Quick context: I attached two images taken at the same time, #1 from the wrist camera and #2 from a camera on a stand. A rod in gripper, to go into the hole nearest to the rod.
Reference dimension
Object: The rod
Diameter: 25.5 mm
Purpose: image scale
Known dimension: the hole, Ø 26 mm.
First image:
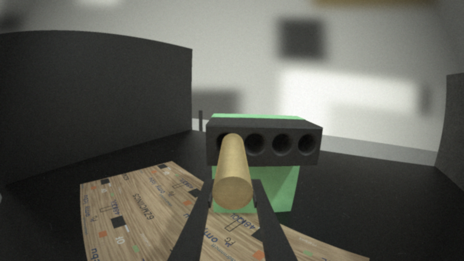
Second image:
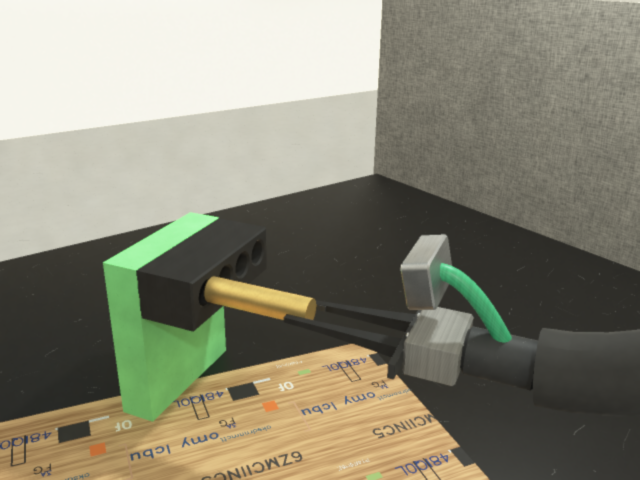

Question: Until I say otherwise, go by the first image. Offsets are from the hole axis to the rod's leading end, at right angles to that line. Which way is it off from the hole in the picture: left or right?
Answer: Right
